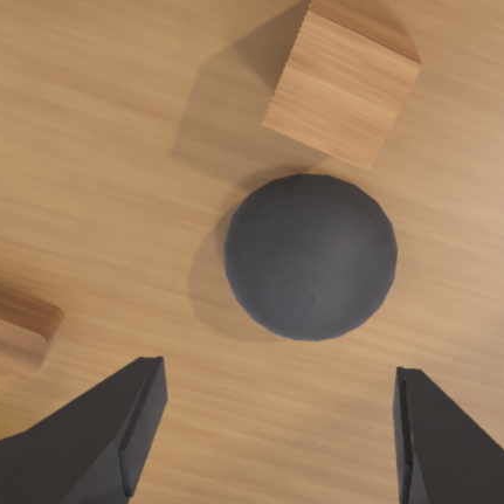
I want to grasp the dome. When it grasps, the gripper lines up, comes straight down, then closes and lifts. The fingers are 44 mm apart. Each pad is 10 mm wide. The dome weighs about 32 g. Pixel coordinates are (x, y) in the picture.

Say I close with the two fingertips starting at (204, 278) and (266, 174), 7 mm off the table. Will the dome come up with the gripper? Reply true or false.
false
